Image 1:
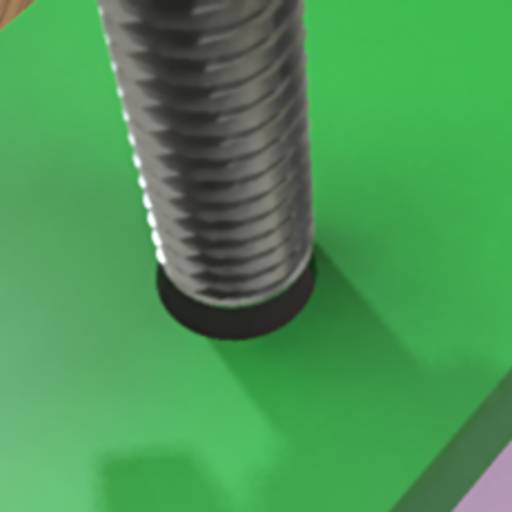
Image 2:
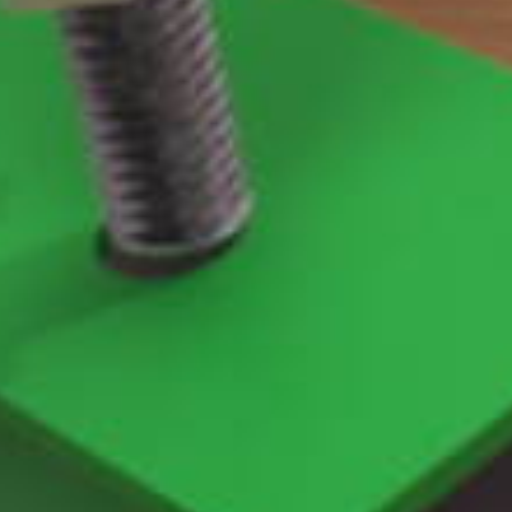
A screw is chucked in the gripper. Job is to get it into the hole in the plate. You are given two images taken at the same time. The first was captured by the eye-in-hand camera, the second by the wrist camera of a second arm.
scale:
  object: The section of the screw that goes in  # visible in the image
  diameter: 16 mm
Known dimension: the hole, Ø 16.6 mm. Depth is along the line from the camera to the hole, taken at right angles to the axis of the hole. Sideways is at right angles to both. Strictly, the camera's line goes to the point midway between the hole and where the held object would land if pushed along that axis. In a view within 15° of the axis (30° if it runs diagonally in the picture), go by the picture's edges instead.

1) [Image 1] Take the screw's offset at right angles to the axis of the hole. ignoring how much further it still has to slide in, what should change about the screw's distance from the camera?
make it closer
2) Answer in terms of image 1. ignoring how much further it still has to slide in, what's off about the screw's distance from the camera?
it's too far
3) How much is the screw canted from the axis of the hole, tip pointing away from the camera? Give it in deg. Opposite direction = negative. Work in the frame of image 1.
0
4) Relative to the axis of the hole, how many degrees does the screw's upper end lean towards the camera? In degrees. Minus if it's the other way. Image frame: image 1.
0
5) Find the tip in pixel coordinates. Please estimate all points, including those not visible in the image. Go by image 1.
[236, 247]
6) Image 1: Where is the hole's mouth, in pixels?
[235, 273]
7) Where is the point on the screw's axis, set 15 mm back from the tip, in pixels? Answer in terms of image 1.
[221, 139]
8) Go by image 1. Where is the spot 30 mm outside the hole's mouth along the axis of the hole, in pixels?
[214, 29]
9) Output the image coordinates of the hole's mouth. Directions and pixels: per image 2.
[170, 233]
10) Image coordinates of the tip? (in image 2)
[181, 218]
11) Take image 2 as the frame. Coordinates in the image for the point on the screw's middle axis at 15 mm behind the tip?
[154, 103]
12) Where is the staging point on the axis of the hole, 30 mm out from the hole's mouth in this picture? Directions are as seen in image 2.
[113, 3]
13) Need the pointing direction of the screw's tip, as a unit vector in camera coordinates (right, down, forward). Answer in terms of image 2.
[0.05, 0.86, 0.51]
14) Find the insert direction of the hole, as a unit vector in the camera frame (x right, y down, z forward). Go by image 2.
[0.05, 0.84, 0.54]
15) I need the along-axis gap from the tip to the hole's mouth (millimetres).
2.0
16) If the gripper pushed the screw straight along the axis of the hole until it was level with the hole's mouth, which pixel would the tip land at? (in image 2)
[184, 233]
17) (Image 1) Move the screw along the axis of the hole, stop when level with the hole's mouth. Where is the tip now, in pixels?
[237, 260]
